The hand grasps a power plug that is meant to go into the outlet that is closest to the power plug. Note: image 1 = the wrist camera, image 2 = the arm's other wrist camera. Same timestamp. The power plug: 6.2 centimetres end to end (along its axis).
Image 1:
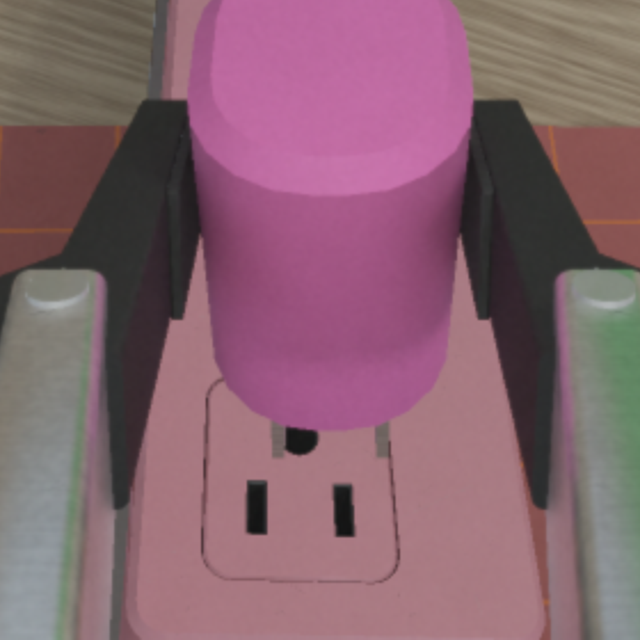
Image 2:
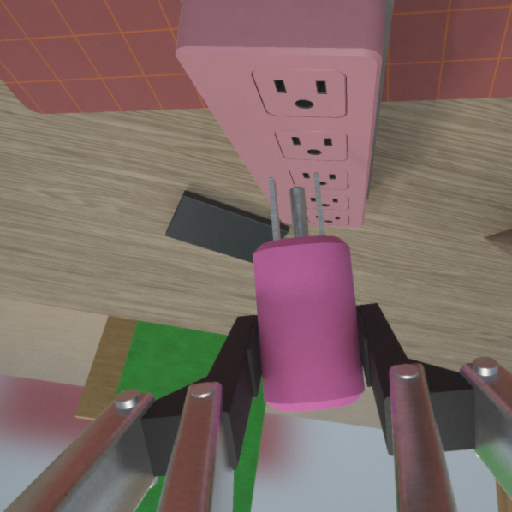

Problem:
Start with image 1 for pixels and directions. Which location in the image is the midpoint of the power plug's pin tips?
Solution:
[330, 398]
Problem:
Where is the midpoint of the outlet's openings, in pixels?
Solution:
[299, 473]
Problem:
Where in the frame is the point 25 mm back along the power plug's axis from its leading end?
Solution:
[330, 280]
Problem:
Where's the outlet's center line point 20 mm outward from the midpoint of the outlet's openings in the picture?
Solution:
[321, 403]
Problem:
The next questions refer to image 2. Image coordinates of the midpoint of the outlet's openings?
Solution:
[302, 95]
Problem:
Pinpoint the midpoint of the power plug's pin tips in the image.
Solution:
[295, 182]
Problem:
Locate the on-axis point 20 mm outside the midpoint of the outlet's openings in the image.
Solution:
[297, 155]
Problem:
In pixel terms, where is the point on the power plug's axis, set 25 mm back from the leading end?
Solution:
[303, 266]
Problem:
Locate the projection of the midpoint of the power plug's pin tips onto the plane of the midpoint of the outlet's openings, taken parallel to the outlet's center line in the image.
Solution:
[303, 87]
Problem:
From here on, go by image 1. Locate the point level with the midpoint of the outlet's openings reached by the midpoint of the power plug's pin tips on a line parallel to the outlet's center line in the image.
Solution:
[295, 507]
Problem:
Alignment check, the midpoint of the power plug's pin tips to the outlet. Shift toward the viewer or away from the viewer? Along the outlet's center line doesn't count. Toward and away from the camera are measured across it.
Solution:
away
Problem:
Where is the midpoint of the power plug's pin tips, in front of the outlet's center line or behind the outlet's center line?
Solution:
in front
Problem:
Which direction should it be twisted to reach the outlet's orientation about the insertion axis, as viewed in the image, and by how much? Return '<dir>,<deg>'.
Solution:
counterclockwise,3
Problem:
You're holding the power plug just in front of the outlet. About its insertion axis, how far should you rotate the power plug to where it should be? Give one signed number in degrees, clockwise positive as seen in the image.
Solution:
-3°
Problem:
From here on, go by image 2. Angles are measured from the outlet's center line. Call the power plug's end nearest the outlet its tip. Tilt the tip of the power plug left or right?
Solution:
Right
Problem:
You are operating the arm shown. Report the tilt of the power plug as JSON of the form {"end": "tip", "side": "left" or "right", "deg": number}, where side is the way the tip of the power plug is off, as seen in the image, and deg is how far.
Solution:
{"end": "tip", "side": "left", "deg": 10}
